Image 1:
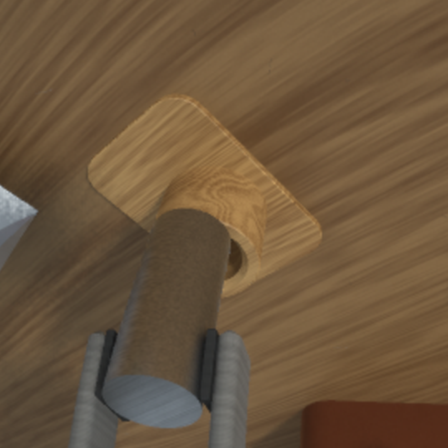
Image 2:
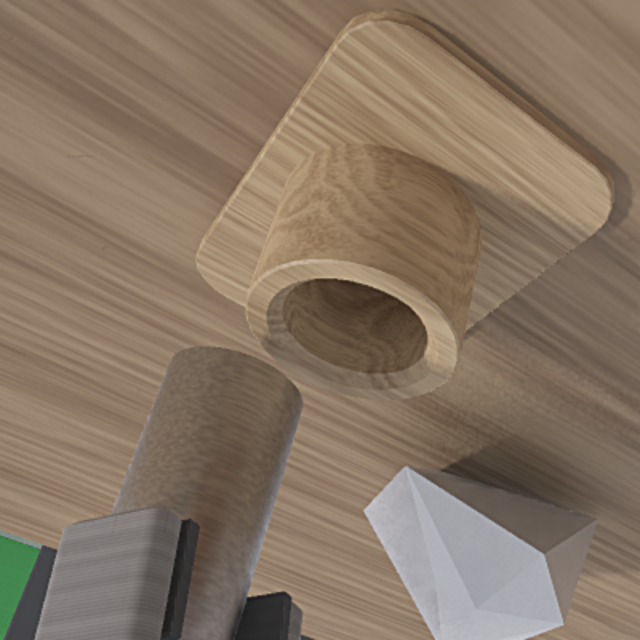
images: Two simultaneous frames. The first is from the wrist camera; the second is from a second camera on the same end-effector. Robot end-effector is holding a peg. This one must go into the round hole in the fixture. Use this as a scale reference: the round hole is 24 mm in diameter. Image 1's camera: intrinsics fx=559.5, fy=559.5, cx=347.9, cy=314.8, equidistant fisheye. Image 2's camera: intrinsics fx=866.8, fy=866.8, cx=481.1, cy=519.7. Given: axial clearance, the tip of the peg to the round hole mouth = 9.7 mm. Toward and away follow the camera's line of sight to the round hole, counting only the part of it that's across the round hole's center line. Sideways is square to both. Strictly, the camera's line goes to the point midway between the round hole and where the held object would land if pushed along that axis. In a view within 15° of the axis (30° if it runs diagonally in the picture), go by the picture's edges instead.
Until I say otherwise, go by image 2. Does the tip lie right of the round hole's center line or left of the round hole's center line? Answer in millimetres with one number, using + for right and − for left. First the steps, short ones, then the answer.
Tip at [236, 388], round hole at [352, 338]
Gap along the axis ≈ 9.7 mm
Pushed straight in, it lands at [252, 340]
Its miss has a component of 95.5 px left
Scale that way ≈ 6.31 px/mm
Offset = 95.5 / 6.31 = 15.1 mm
=> -15.1
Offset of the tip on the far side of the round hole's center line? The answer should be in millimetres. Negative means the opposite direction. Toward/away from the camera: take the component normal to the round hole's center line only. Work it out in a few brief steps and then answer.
Image 2: tip at [236, 388], round hole at [352, 338]
Image 1: tip at [190, 239], round hole at [202, 261]
Let g be the gap along the axis, d the offset away from image 2's camera, and s the offset to the right in image 2
s ≈ -15.1 mm
In image 2 it looks 13.0 mm out along the axis: 0.81 g + 0.58 d + 0.04 s = 13.0
In image 1 it looks -4.3 mm across the axis (right is positive): -0.95 d - 0.32 s = -4.3
Solving: g = 9.9 mm, d = 9.6 mm
=> 9.6
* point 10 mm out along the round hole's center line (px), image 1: [196, 286]
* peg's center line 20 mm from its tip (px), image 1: [175, 296]
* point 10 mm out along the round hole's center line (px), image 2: [339, 389]
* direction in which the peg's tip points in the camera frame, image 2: [0.16, -0.89, 0.43]
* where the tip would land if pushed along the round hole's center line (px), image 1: [197, 215]
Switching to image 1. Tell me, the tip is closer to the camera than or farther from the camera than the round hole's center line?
closer
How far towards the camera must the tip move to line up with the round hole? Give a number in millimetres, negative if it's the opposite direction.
-17.4
